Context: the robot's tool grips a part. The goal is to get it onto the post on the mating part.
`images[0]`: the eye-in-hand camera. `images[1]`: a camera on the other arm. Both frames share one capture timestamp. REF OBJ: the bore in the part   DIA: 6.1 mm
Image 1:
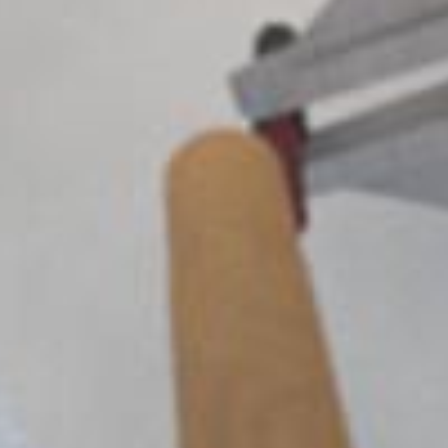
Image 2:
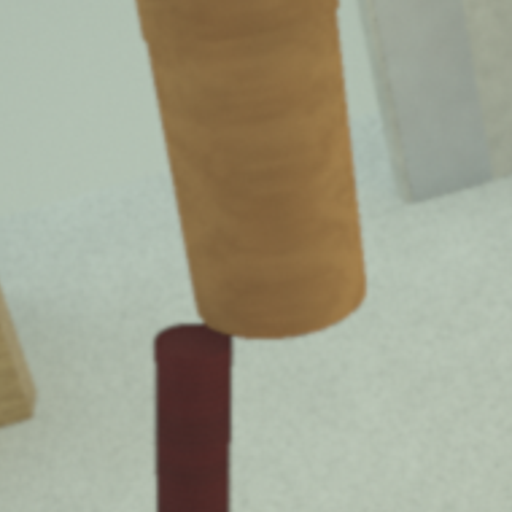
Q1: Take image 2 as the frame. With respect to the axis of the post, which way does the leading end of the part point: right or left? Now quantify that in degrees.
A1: 9.5 degrees right

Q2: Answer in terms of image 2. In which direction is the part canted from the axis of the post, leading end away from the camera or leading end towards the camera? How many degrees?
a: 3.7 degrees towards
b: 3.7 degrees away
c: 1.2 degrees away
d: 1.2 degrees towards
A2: b

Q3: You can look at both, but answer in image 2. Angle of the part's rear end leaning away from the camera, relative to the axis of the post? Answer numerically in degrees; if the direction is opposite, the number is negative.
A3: -3.7

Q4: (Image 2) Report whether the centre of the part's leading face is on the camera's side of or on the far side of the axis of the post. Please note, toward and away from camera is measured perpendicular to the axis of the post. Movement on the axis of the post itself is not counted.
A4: far side

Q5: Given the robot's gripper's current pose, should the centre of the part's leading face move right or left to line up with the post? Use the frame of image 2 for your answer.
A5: left

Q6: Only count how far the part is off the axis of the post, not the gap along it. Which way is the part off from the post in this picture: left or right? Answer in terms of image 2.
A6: right
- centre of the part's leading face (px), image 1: [223, 180]
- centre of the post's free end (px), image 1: [283, 219]
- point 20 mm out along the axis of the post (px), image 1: [285, 292]
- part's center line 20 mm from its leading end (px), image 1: [238, 275]
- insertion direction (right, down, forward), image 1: [-0.03, -0.27, 0.96]
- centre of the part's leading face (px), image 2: [280, 297]
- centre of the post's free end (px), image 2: [193, 339]
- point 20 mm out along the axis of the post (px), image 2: [194, 68]
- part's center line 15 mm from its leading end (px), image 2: [253, 115]
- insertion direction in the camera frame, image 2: [0.00, 0.96, 0.27]
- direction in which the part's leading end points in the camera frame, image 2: [0.17, 0.93, 0.32]
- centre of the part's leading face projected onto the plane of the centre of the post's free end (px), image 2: [280, 312]
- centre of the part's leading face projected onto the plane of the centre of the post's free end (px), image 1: [223, 177]

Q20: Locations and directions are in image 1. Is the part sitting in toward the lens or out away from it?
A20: in

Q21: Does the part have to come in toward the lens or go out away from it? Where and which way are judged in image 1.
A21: out
